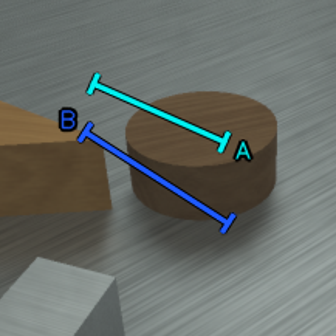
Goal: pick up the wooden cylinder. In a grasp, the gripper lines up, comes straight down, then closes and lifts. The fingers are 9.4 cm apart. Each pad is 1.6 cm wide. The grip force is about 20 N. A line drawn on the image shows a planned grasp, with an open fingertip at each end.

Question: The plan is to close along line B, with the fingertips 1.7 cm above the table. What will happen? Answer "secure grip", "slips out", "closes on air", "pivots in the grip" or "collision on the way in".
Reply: slips out
